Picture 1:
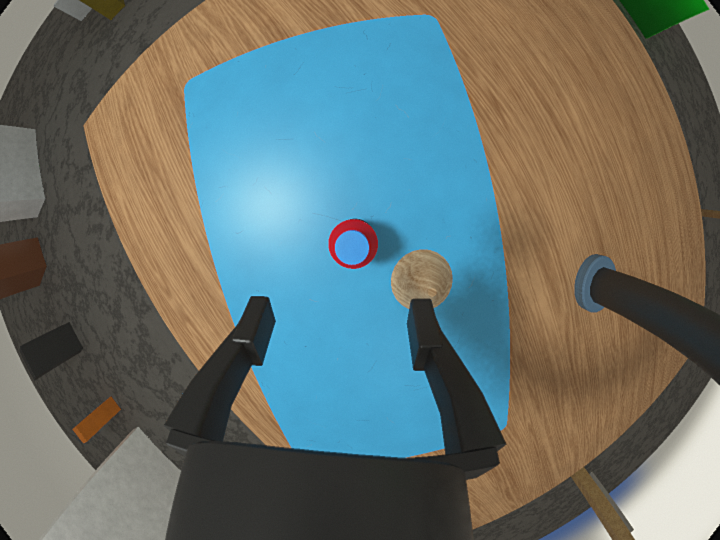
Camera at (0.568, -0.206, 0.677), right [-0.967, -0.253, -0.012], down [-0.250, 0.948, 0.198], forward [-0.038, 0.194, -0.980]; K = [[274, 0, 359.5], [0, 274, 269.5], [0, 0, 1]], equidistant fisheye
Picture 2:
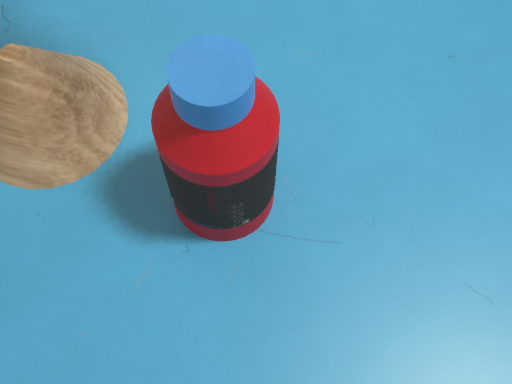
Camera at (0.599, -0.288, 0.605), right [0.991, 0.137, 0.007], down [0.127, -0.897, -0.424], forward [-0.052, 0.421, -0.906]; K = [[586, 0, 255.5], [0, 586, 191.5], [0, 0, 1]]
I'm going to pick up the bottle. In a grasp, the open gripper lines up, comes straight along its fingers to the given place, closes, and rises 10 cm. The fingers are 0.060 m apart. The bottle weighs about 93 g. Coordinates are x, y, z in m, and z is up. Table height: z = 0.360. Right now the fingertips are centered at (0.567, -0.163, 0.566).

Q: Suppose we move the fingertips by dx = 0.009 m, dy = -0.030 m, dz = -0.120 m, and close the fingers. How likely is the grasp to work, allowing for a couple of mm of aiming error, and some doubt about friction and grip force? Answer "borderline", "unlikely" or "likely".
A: borderline

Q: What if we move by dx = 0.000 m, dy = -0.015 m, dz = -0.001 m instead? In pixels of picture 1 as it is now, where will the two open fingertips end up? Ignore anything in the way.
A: (279, 277) and (417, 279)

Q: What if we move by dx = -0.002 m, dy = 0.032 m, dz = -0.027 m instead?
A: (281, 345) and (386, 348)

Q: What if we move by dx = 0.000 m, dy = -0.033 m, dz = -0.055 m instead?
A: (311, 230) and (409, 230)

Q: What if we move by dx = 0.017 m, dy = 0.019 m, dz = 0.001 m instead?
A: (235, 336) and (360, 343)

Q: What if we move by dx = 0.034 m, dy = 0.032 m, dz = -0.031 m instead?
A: (229, 324) and (325, 329)

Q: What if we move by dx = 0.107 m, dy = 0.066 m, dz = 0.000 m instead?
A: (119, 350) and (183, 366)

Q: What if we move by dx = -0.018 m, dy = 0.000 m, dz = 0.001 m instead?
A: (310, 321) and (446, 321)

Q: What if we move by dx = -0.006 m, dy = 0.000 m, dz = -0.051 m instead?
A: (307, 284) and (403, 285)
